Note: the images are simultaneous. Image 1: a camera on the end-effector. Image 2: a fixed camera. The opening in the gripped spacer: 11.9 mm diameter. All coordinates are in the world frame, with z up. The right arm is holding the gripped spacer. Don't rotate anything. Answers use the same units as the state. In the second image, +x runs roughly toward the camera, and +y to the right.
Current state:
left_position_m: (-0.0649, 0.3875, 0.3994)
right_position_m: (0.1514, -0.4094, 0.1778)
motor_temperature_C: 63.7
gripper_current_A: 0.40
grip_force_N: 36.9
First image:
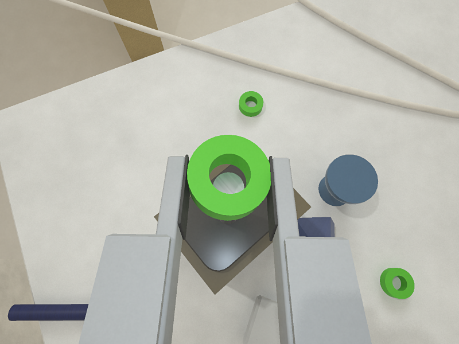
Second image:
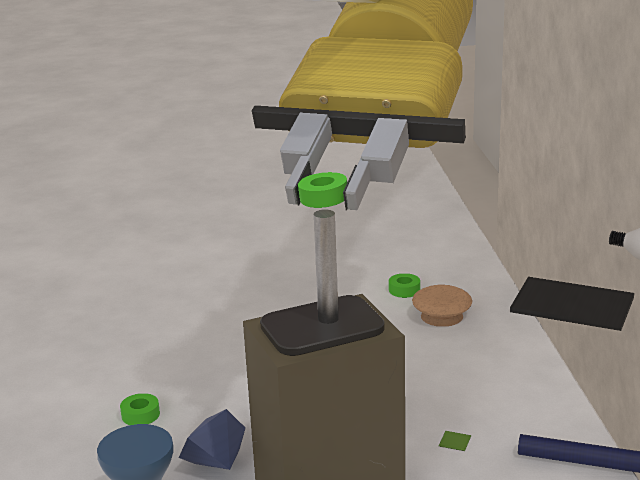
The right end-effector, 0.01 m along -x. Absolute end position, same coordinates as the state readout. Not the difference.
(0.1414, -0.4094, 0.1778)
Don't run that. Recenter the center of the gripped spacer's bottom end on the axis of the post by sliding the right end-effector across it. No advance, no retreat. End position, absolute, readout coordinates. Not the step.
(0.1516, -0.4099, 0.1778)
